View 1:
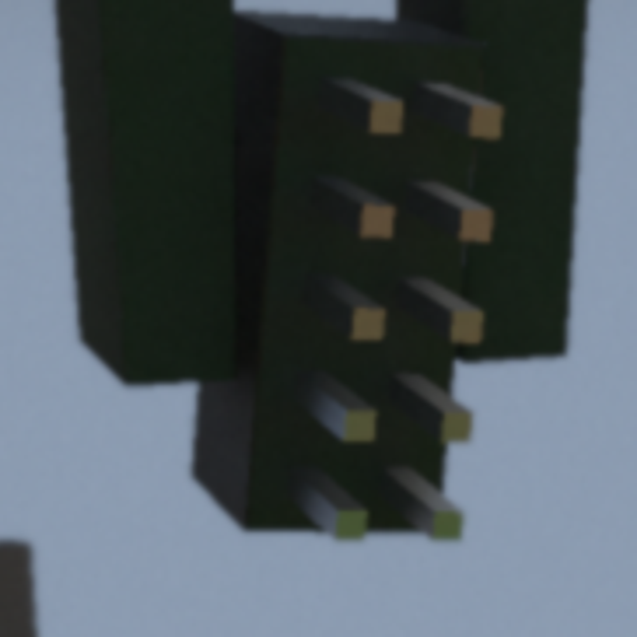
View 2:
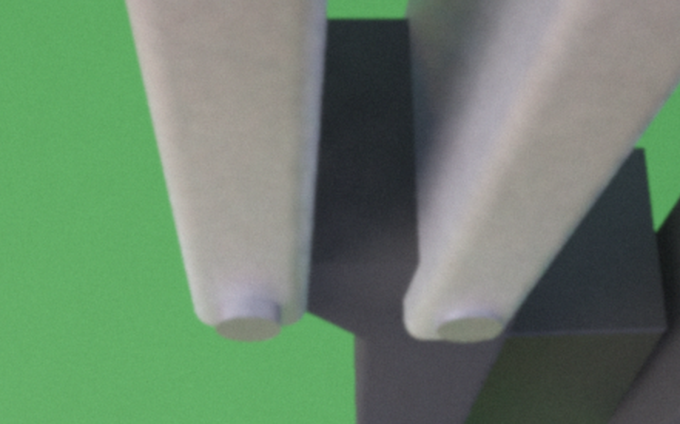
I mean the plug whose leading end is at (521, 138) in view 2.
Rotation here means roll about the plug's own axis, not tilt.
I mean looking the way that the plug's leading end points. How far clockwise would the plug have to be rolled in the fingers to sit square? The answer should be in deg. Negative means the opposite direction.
5.2

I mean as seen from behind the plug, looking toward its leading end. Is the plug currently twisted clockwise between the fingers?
no

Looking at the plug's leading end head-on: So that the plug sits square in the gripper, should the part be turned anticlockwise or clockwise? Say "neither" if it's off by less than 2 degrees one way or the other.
anticlockwise
